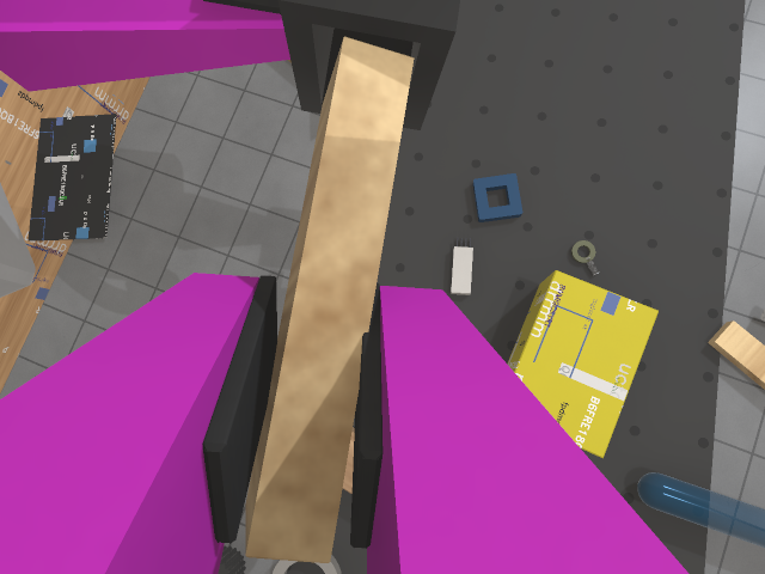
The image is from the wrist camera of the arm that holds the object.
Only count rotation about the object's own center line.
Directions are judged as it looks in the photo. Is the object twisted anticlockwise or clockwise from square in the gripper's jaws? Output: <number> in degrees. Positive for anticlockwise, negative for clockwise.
-10

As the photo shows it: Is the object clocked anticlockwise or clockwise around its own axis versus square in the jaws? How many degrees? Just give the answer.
clockwise, 10 degrees

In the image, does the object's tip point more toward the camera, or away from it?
away
